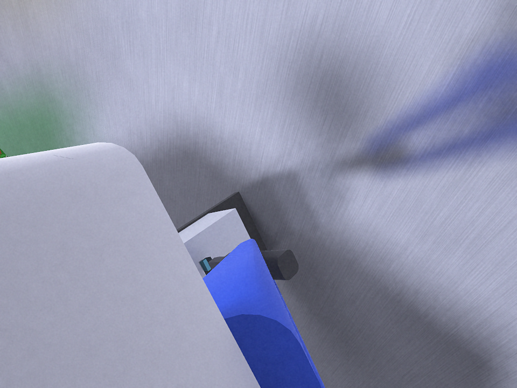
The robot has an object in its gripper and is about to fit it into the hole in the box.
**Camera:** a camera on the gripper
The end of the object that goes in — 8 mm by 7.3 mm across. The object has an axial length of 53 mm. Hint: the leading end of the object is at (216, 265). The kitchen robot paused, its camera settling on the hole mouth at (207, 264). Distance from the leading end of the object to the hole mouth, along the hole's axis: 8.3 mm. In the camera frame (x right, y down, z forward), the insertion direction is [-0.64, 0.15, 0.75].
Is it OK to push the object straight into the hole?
Yes. It's lined up and straight, so push it straight in.
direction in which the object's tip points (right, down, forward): [-0.65, 0.15, 0.75]
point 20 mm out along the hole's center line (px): (229, 264)
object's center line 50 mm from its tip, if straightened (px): (283, 265)
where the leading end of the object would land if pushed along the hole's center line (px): (207, 265)
